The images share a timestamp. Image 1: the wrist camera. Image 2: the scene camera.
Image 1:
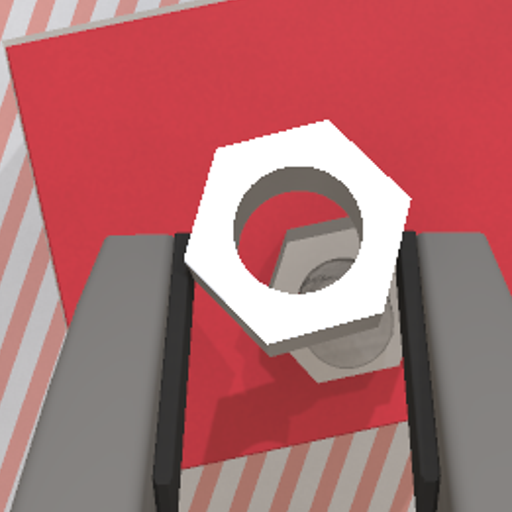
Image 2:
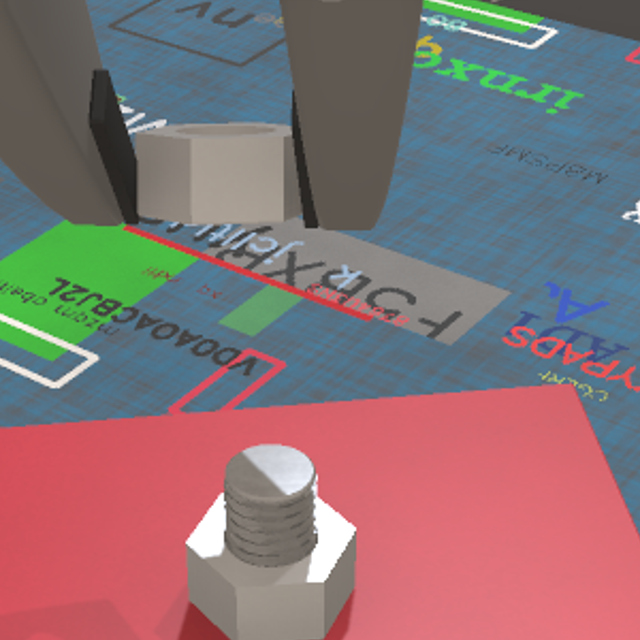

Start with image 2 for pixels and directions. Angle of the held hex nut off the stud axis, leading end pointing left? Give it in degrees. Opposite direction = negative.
+1
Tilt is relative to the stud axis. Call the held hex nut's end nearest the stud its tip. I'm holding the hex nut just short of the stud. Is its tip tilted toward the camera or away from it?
Toward the camera.
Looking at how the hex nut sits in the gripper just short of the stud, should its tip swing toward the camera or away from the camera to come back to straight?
Its tip should swing 22° away from the camera.
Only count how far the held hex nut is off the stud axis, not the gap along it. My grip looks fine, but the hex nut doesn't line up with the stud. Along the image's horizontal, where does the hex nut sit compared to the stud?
To the left of it.
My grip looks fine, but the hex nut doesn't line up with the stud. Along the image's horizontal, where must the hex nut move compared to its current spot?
To the right of it.
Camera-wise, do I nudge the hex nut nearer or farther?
nearer
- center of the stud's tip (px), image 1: (347, 323)
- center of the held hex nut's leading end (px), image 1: (299, 250)
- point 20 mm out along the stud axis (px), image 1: (357, 368)
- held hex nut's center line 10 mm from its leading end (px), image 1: (298, 229)
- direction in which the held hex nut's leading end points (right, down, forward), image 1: [0.00, 0.33, 0.94]
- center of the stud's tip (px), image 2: (270, 470)
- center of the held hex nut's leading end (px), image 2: (226, 213)
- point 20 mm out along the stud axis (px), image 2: (267, 338)
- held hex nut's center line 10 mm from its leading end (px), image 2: (225, 132)
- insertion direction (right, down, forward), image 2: [0.04, 0.81, 0.58]
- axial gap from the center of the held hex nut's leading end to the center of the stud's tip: 29 mm
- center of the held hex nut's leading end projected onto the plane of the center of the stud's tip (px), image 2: (232, 400)
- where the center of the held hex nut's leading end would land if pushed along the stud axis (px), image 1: (296, 207)
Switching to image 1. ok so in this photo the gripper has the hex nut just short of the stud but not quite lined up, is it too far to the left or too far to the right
too far to the left
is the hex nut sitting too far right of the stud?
no
